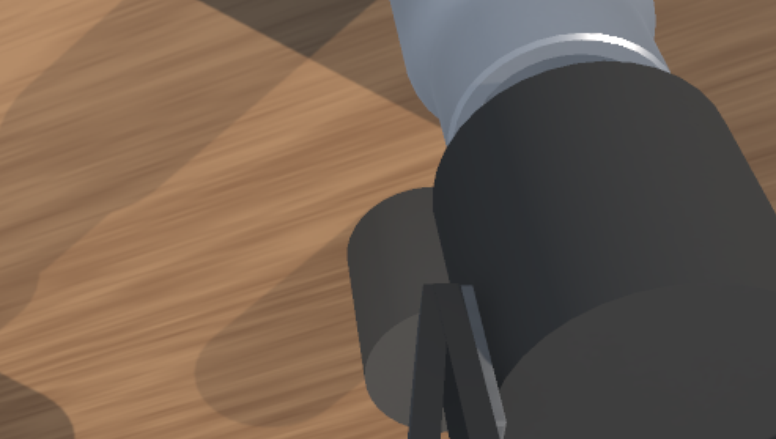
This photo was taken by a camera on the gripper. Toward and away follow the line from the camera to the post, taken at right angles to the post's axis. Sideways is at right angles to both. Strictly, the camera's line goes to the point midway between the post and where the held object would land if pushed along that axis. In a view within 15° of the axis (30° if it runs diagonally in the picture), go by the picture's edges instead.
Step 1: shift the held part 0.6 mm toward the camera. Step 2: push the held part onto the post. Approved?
Yes. It's already straight, so go ahead.
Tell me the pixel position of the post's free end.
[565, 135]
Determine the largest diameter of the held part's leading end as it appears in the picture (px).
306 px
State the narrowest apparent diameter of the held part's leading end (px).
228 px
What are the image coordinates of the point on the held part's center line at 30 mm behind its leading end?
[667, 412]
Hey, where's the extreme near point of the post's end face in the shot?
[532, 49]
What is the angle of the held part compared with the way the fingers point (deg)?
1°
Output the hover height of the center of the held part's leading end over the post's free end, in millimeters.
7.4 mm
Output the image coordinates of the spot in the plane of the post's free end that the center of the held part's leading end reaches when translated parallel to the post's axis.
[563, 140]
